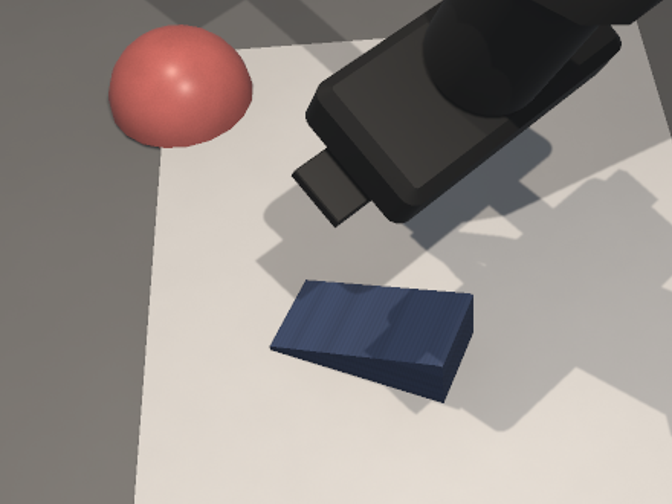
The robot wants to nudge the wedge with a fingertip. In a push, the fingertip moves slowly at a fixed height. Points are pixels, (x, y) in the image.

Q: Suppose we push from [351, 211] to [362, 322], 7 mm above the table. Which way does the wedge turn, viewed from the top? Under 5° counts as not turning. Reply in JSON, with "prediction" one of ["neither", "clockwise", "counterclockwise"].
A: {"prediction": "counterclockwise"}
